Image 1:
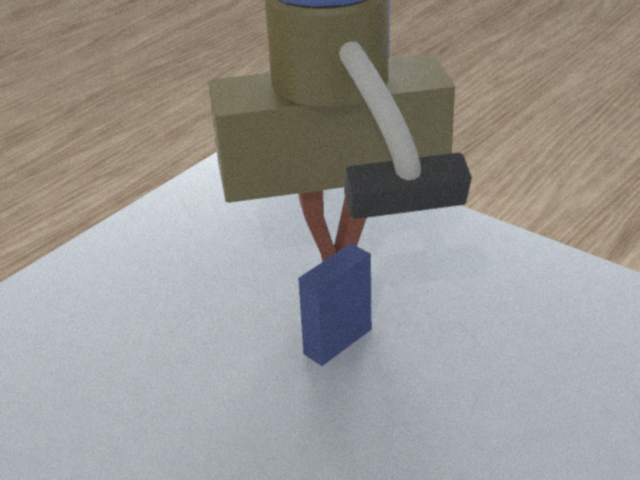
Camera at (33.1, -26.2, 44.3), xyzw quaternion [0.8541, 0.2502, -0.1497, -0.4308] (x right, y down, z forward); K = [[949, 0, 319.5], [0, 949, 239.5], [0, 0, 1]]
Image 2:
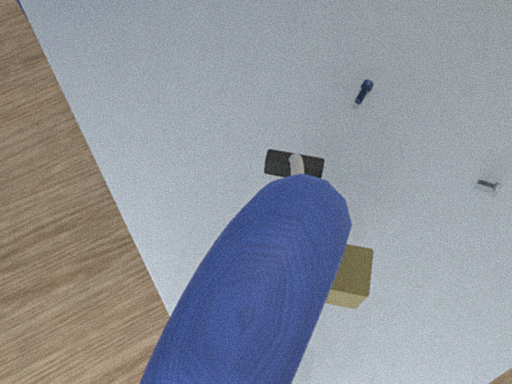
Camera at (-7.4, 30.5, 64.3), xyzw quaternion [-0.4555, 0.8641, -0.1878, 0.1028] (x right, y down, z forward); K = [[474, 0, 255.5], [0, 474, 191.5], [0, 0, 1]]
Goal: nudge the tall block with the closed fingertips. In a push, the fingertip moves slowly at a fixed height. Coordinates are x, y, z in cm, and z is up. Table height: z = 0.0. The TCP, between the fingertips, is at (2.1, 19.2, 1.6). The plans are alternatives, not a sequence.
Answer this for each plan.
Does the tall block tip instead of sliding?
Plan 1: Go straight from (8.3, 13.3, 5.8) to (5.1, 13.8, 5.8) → Yes
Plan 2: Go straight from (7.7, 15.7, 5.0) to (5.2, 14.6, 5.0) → Yes
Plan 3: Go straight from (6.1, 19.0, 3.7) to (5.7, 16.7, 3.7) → No
